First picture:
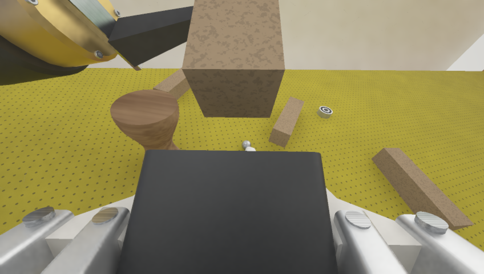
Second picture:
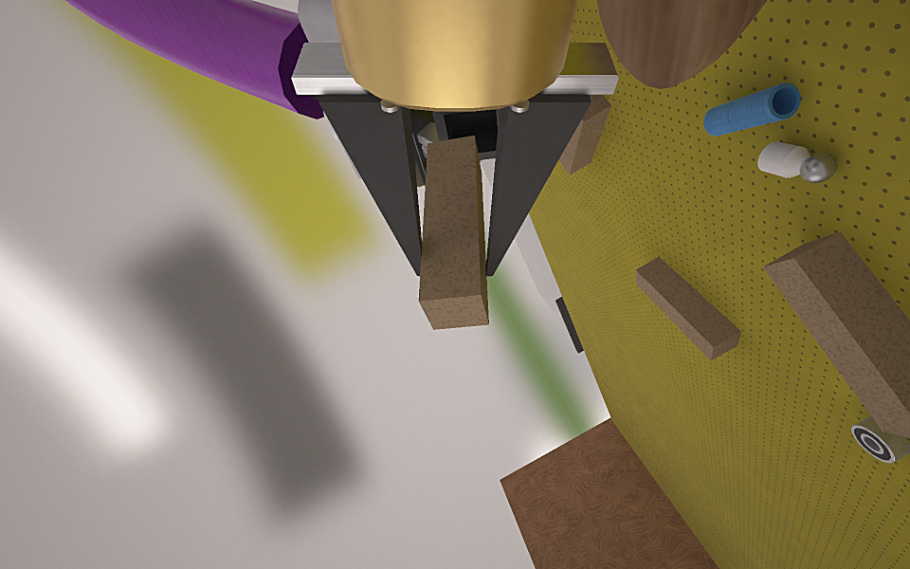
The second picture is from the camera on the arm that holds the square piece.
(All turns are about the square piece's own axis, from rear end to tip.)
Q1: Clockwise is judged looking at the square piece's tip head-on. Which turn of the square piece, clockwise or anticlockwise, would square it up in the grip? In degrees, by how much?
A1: anticlockwise, 11°
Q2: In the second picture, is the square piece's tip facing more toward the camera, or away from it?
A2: away
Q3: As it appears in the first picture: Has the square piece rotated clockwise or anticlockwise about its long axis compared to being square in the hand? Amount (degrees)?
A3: clockwise, 11°
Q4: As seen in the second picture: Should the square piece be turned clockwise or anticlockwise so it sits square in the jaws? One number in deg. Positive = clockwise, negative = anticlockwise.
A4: 11
